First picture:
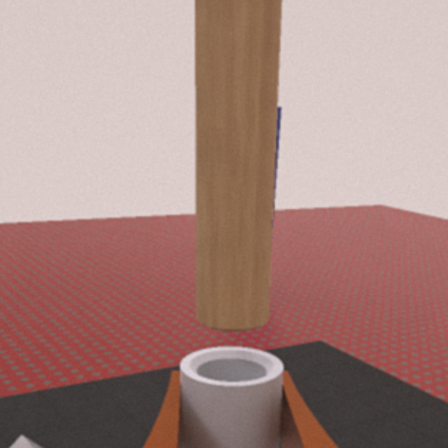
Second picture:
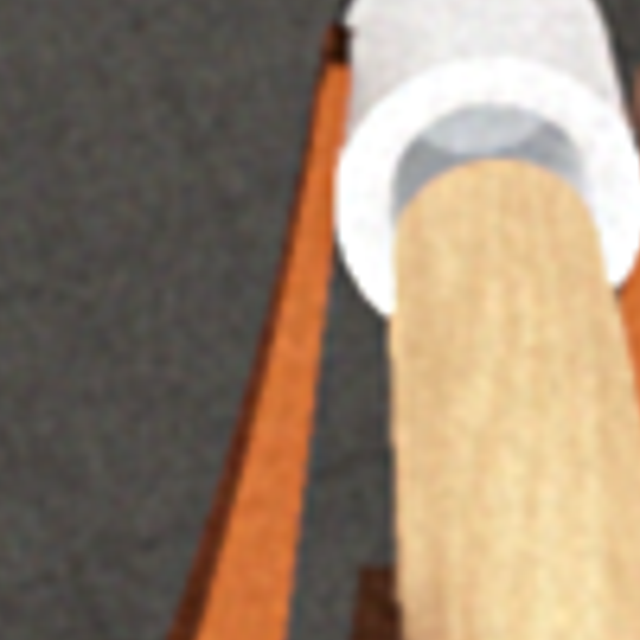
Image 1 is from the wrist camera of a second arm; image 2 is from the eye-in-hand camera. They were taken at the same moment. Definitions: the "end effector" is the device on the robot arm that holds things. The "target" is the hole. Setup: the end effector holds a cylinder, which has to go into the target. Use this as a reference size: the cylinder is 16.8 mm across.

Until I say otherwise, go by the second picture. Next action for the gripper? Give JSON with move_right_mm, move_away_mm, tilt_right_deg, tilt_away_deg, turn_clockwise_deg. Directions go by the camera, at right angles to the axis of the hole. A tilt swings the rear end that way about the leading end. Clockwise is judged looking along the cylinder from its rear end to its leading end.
{"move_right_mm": 0.1, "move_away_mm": -0.1, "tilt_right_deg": 0, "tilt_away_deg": 0, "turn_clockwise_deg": 0}
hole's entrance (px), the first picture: (231, 364)
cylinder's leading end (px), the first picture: (232, 320)
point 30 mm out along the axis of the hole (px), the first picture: (234, 239)
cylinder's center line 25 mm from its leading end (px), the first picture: (234, 210)
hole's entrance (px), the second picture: (491, 208)
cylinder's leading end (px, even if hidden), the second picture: (497, 260)
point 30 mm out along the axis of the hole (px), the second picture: (509, 353)
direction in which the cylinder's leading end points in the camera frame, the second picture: [-0.06, -0.47, 0.88]
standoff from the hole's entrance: 11.1 mm
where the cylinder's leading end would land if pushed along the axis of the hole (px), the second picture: (490, 209)
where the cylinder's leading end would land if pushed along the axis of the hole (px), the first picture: (231, 365)
